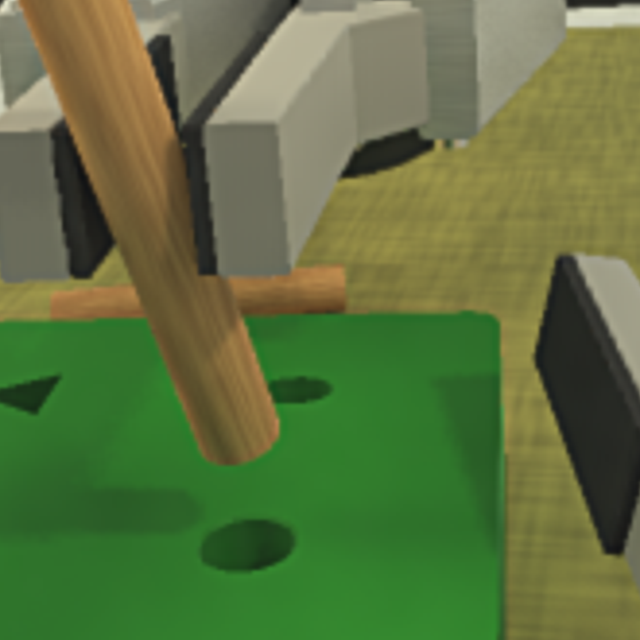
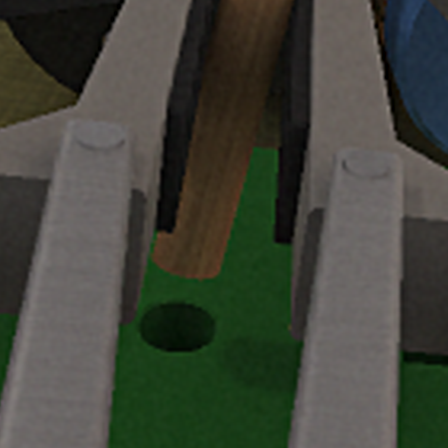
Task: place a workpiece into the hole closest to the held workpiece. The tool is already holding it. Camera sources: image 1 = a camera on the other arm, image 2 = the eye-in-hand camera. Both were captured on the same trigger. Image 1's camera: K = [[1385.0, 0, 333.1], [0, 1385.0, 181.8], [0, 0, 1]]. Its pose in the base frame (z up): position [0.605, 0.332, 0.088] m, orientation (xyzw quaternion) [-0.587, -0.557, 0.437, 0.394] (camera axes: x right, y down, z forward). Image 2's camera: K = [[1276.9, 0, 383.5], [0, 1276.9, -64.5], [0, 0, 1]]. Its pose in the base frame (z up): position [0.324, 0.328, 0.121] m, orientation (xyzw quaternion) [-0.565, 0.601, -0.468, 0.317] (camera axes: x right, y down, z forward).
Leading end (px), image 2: (185, 263)
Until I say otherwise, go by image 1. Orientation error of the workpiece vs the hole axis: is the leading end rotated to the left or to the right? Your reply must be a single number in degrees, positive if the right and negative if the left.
11.4
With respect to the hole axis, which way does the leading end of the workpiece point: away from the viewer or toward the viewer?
Away
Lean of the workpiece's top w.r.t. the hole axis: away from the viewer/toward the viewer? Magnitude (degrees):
13.2° toward
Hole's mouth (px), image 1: (247, 542)
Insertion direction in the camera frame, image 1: [0.07, 0.95, 0.31]
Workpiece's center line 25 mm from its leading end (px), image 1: (171, 257)
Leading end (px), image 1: (239, 435)
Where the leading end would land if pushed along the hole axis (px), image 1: (249, 529)
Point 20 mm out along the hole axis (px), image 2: (191, 203)
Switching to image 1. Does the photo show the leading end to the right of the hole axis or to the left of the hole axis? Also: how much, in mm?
0.4 mm right
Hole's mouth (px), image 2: (178, 324)
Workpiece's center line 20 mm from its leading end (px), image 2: (223, 122)
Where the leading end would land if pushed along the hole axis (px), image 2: (177, 336)
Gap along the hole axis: 12.0 mm
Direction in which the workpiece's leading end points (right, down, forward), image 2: [-0.27, 0.96, 0.09]
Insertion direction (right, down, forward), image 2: [-0.15, 0.92, 0.36]
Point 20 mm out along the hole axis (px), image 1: (230, 380)
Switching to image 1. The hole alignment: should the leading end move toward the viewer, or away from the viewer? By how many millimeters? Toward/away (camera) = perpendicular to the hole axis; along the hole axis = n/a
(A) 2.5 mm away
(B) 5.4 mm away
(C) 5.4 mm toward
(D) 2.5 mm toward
D
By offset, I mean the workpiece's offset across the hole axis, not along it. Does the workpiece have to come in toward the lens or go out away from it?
in
